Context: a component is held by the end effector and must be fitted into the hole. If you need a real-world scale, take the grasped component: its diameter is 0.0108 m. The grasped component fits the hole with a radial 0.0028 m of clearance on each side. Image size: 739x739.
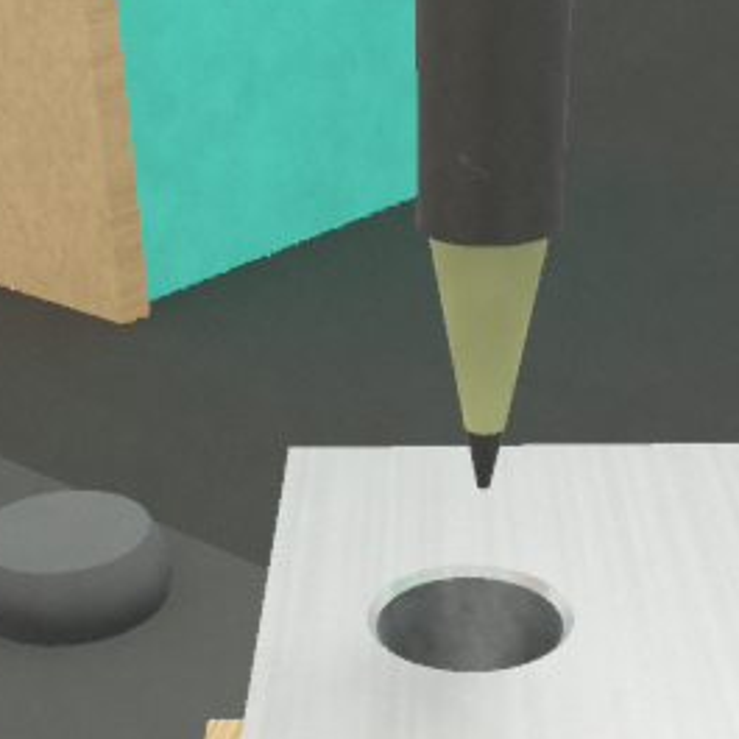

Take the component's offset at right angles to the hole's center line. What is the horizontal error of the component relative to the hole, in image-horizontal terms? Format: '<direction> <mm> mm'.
right 0.9 mm
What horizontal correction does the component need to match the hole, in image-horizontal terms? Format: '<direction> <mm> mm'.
left 0.9 mm
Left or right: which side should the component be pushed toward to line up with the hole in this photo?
left
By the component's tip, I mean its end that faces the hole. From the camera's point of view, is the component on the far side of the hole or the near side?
The far side
